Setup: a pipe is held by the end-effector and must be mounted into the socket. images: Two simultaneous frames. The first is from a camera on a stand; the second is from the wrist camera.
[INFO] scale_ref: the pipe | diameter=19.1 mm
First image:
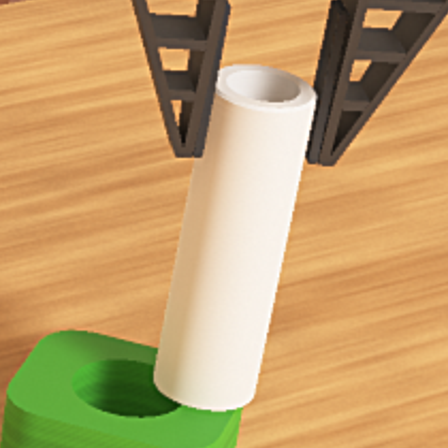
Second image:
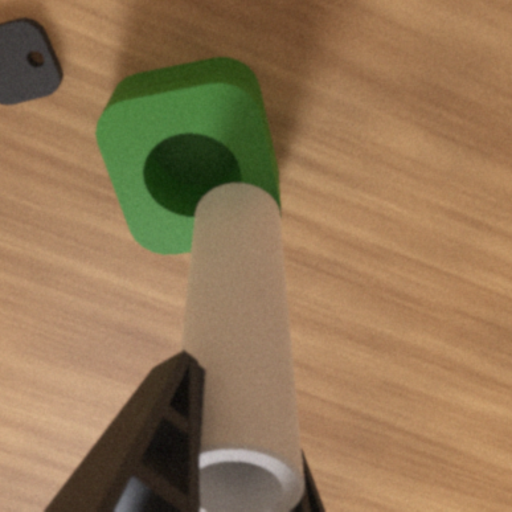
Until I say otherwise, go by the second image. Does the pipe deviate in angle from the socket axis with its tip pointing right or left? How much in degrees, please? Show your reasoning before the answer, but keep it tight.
Tip at (237, 218)
50 mm back along its center line: (235, 420)
If it were straight, that would be at (228, 414)
The difference has a component of 7.3 px right
At about 6.62 px/mm, that's 7.3 / 6.62 = 1.1 mm
Its tail end leans asin(1.1 / 50) = 1° that way, so its tip points left
So: Left, 1°
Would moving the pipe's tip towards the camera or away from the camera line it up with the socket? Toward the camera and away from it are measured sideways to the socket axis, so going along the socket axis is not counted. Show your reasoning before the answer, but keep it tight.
The second image: tip at (237, 218), socket at (192, 176)
The first image: tip at (203, 384), socket at (128, 388)
Let g be the gap along the axis, d the offset away from the second image's camera, and s the offset to the right in the second image
s ≈ 11.0 mm
In the second image it looks 7.4 mm out along the axis: 0.54 g + 0.84 d - 0.07 s = 7.4
In the first image it looks 2.6 mm out along the axis: 0.87 g - 0.25 d + 0.42 s = 2.6
Solving: g = 0.4 mm, d = 9.5 mm
So: Towards
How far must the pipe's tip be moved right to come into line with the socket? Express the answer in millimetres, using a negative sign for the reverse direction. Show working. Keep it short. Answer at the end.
Tip at (237, 218), socket at (192, 176)
Gap along the axis ≈ 0.5 mm
Pushed straight in, it lands at (237, 217)
Its miss has a component of 49.7 px right
Scale that way ≈ 4.52 px/mm
Offset = 49.7 / 4.52 = 11.0 mm
So: -11.0
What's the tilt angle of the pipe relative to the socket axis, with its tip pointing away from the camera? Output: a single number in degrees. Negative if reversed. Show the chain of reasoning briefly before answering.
Tip at (237, 218)
50 mm back along its center line: (235, 420)
If it were straight, that would be at (228, 414)
The difference has a component of 5.1 px away from the camera
At about 4.41 px/mm, that's 5.1 / 4.41 = 1.2 mm
Its tail end leans asin(1.2 / 50) = 1° that way, so its tip points towards the camera
So: -1
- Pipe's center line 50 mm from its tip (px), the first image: (252, 140)
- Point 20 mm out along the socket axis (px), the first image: (142, 292)
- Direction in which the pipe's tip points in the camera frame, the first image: [-0.11, 0.82, 0.56]
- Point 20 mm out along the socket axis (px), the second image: (182, 233)
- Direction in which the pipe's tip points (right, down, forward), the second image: [0.03, -0.48, 0.87]
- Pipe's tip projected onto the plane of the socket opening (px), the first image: (203, 386)
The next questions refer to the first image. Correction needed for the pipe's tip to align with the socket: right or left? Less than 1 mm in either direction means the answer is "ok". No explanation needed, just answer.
Left
